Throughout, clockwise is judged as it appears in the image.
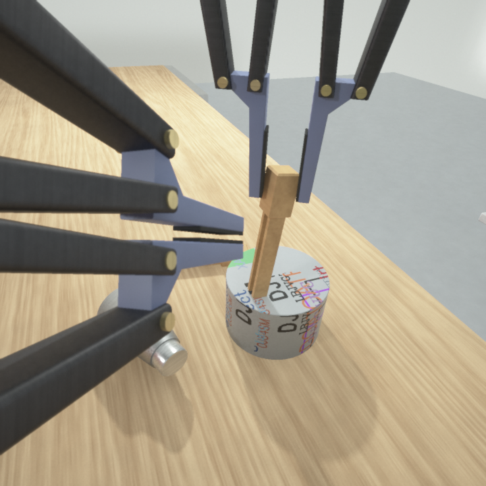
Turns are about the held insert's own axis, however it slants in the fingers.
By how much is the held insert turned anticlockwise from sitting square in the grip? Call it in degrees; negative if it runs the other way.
30
